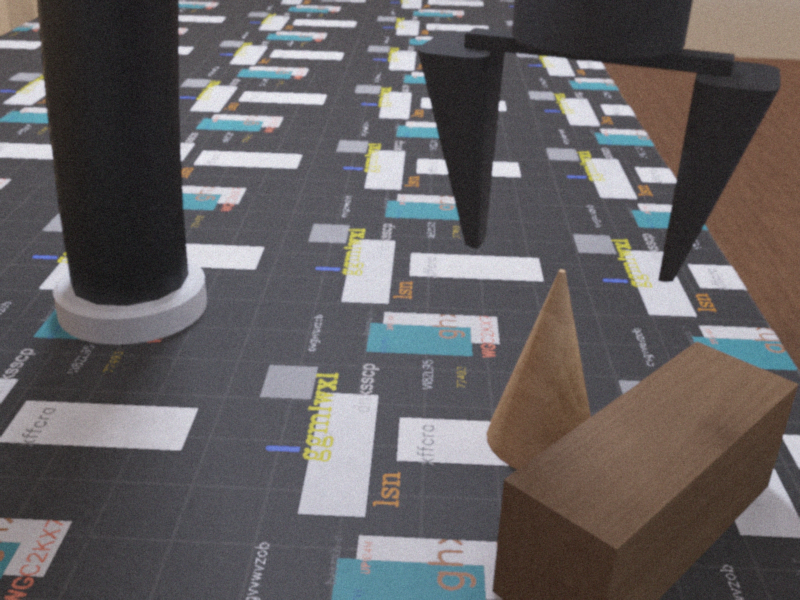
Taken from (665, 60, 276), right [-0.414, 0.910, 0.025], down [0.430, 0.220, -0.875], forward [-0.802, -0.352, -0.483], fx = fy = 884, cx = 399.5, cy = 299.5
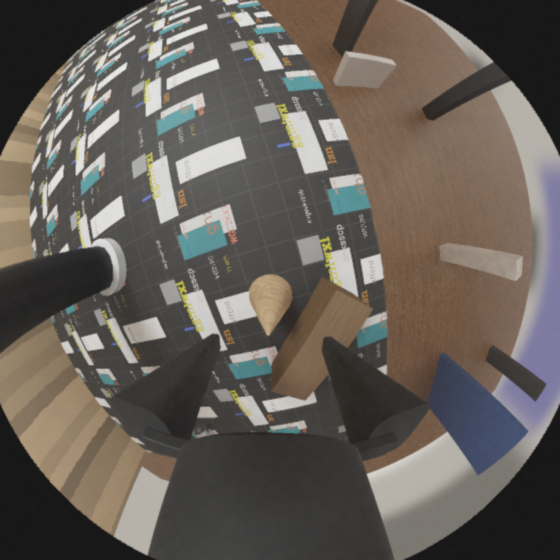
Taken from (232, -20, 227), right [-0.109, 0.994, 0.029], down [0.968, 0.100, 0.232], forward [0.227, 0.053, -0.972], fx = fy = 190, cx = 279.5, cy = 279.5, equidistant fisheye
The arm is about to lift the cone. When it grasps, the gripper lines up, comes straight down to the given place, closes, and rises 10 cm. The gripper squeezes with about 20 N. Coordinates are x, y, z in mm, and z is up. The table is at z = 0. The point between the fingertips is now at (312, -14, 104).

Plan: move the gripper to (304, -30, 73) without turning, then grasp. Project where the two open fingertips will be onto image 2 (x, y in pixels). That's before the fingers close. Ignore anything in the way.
(211, 314) and (298, 317)

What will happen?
It's held firmly, and lifts cleanly.
